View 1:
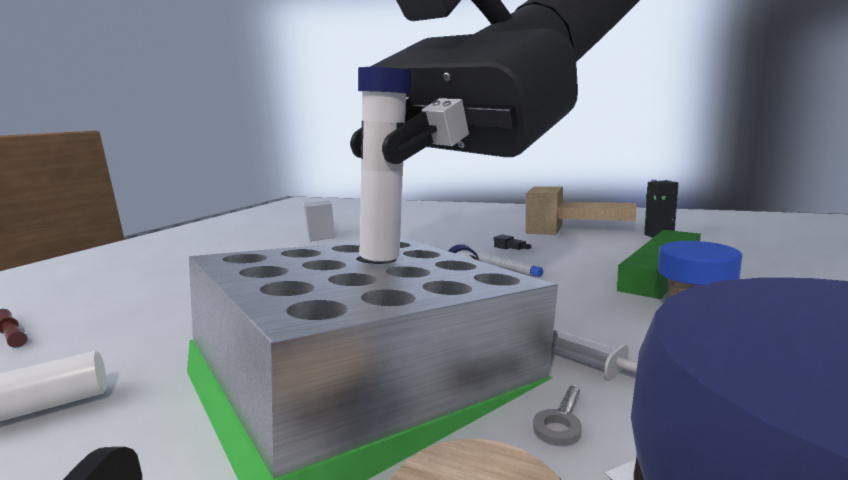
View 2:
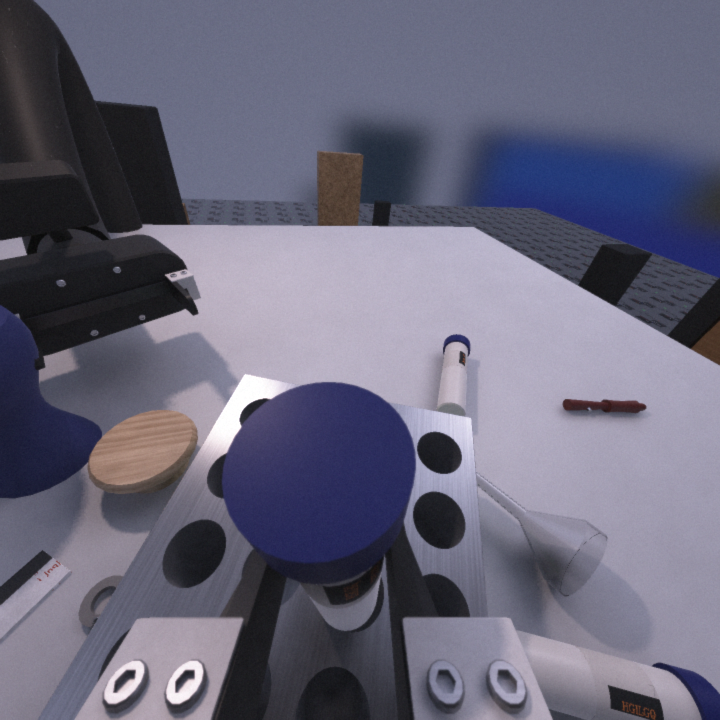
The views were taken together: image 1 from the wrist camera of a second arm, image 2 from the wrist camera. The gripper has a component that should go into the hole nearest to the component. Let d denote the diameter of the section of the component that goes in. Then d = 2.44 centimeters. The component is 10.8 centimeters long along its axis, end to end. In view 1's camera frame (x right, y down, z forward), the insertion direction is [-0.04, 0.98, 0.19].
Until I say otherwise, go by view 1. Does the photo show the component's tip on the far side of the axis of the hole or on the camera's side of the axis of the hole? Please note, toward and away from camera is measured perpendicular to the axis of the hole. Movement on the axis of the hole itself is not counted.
Camera's side
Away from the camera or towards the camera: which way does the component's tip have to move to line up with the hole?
Away
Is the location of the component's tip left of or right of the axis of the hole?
Right
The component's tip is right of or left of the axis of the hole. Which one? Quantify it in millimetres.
Right, 1.9 mm
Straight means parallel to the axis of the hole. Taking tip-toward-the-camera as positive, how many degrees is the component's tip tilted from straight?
-5.5 degrees
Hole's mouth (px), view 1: (376, 259)
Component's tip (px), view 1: (379, 255)
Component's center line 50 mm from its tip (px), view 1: (381, 174)
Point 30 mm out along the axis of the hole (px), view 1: (377, 210)
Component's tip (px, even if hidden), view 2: (347, 590)
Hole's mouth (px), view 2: (353, 590)
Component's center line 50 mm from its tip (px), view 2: (340, 555)
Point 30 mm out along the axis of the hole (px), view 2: (358, 580)
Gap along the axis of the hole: 2.5 mm
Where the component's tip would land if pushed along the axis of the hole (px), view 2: (346, 590)
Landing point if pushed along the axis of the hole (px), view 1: (379, 259)
